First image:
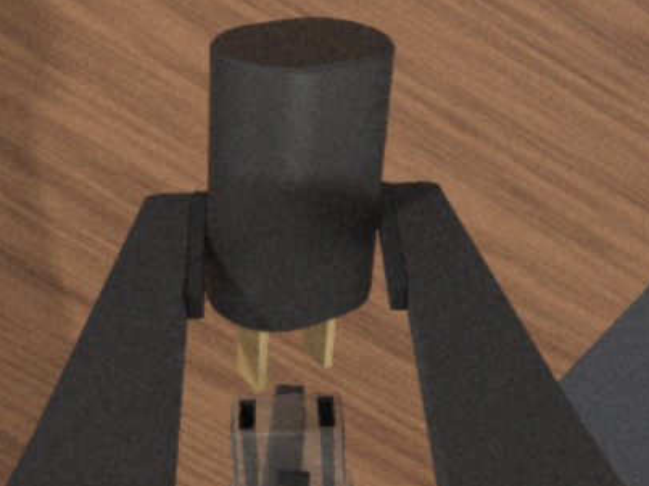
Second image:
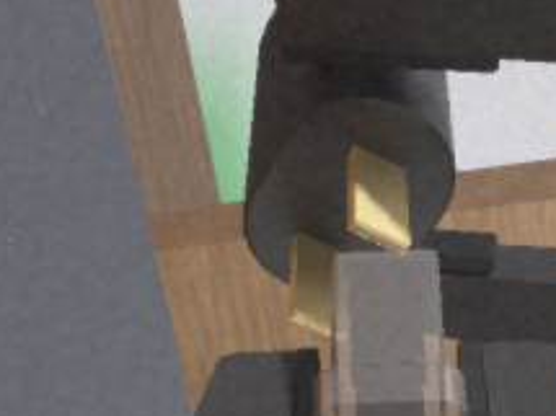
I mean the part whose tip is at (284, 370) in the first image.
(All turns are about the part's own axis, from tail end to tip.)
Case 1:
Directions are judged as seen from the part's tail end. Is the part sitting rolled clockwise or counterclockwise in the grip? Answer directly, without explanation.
counterclockwise
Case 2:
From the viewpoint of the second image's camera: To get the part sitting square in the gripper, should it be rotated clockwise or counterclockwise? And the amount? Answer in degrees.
counterclockwise, 32°
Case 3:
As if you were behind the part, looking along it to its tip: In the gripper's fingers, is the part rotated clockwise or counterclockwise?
counterclockwise
